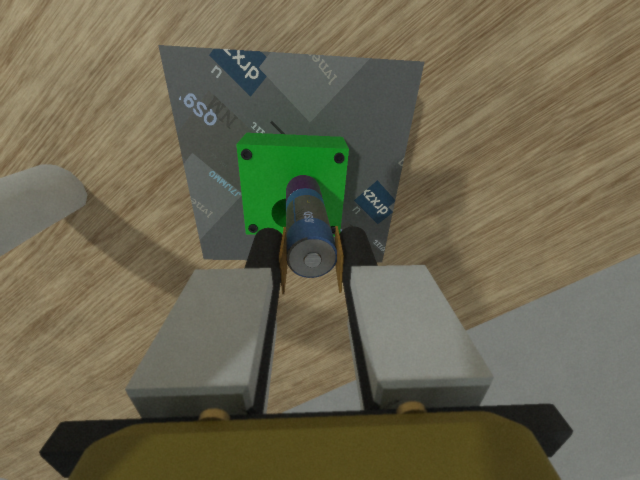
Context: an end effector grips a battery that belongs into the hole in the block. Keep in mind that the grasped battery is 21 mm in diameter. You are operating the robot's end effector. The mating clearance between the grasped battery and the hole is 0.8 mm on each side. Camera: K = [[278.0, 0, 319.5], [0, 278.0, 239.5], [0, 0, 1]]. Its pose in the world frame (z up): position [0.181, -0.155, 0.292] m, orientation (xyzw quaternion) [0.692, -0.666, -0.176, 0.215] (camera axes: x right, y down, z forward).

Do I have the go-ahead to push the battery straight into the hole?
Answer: Not yet. Tilt the battery's rear end 4° left, pivoting on its tip. Move the battery 8.2 mm left and 20.1 mm away from the camera. Then guide it straight in.
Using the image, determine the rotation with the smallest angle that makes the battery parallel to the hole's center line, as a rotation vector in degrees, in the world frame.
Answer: [-4, 0, 0]
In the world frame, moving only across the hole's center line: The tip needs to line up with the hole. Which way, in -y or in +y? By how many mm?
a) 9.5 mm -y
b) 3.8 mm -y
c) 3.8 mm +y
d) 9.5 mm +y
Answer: d
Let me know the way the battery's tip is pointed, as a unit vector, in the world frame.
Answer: [0.01, 0.06, -1.00]
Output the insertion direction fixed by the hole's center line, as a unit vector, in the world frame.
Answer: [0.00, 0.00, -1.00]
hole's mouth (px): (288, 213)
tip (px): (303, 191)
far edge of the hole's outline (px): (287, 228)
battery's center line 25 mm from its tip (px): (305, 209)
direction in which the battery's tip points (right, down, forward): [-0.11, -0.54, 0.84]
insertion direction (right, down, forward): [-0.04, -0.53, 0.85]
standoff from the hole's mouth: 7.1 mm
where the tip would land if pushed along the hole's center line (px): (303, 186)
